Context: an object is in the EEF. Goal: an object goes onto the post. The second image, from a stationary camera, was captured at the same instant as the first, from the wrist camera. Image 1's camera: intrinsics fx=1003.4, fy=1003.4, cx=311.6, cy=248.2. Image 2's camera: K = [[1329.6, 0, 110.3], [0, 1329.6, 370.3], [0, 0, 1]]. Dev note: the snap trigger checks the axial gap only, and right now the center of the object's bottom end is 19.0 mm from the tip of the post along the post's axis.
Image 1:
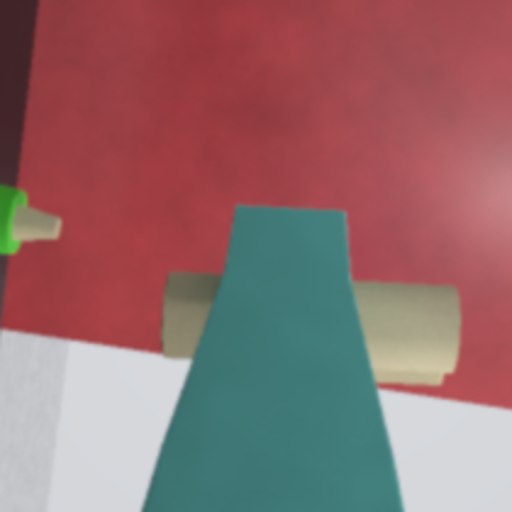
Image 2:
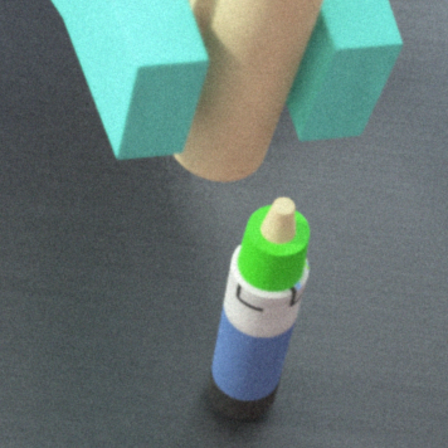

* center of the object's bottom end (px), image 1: (166,314)
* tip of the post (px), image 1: (57,228)
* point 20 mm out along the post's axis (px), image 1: (179,248)
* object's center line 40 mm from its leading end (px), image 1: (401,326)
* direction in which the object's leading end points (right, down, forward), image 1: [-1.00, -0.05, -0.02]
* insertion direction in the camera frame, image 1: [-0.99, -0.16, -0.03]
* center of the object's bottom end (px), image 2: (216,143)
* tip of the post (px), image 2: (284,205)
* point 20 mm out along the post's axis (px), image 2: (303,123)
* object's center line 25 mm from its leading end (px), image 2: (254,24)
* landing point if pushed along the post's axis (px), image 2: (205,220)
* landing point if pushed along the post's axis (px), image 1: (55,297)
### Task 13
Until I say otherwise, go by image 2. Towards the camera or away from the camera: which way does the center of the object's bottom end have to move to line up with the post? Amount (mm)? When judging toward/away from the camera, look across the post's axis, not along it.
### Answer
away, 6 mm
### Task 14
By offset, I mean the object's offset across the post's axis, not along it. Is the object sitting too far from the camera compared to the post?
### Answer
No
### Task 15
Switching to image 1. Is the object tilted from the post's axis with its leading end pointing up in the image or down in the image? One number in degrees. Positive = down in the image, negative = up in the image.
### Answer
+6
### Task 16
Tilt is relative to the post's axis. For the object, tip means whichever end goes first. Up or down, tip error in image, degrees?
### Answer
Down 6°
